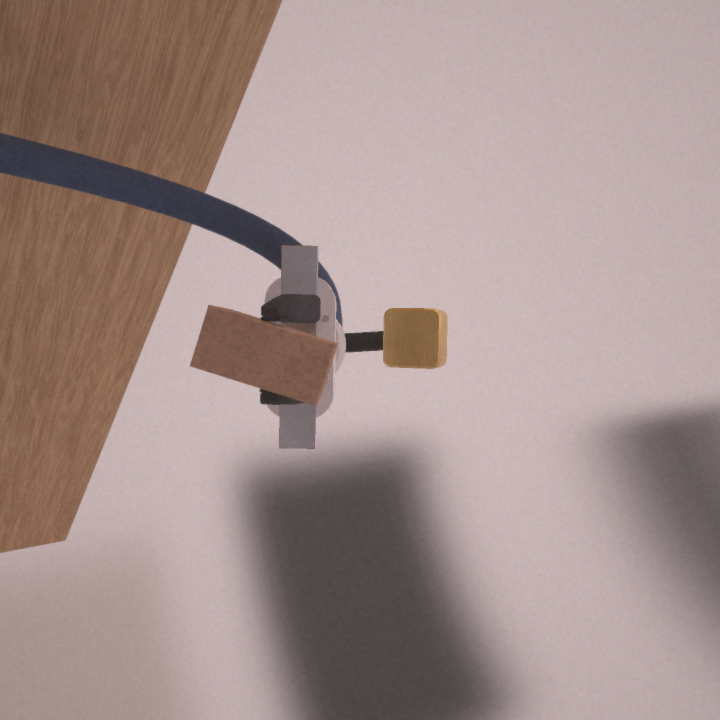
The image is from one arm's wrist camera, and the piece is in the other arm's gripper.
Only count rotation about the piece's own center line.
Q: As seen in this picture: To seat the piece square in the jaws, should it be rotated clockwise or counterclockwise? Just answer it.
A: counterclockwise
